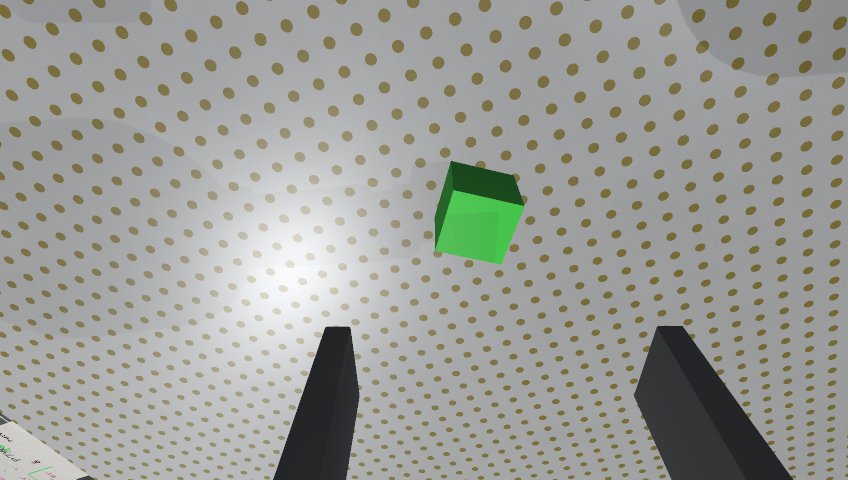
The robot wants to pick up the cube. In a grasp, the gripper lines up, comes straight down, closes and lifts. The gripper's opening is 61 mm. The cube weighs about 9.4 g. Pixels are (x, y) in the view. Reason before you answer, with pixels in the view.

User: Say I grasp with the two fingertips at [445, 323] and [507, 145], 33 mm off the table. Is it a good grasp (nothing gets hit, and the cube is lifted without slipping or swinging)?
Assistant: Way in: clear.
Between the pads: nothing. They close 11 mm short of it.
Answer: No.
